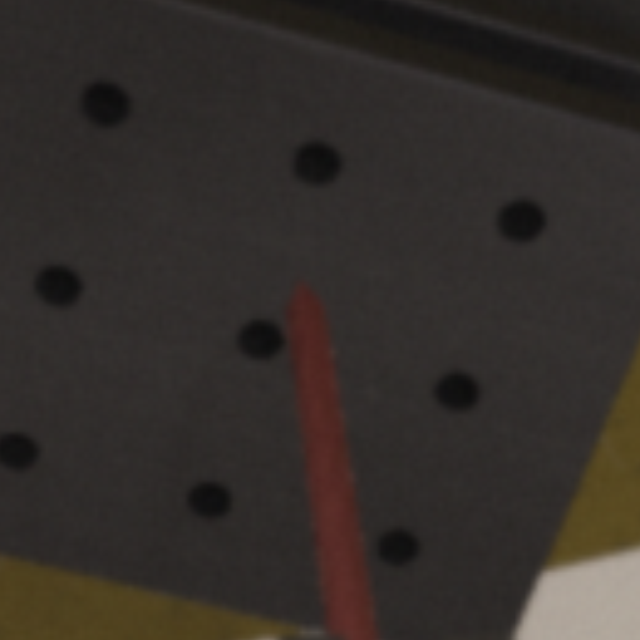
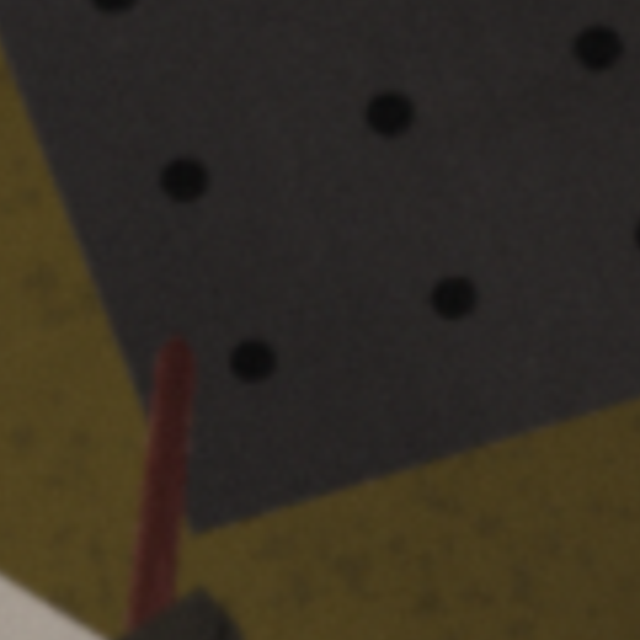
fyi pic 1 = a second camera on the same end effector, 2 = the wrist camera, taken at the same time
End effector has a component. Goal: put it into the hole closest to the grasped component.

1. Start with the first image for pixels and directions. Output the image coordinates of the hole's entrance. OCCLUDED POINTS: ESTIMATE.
(316, 163)

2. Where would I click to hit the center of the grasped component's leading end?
(301, 283)

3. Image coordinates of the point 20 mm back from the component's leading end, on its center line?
(324, 442)

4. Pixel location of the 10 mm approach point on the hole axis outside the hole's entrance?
(310, 223)

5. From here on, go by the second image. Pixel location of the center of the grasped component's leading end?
(179, 335)

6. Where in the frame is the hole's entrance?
(184, 180)

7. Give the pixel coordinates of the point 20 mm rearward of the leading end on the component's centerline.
(164, 481)

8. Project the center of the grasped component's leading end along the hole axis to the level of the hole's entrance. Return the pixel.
(172, 188)

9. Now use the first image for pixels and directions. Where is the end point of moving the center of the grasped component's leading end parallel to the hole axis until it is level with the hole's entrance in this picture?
(316, 149)

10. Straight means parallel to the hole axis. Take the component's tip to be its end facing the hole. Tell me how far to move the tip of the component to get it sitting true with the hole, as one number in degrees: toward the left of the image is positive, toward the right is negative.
-7°

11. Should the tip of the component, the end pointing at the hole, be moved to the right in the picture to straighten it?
Yes

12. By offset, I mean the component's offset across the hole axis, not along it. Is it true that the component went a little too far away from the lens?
No
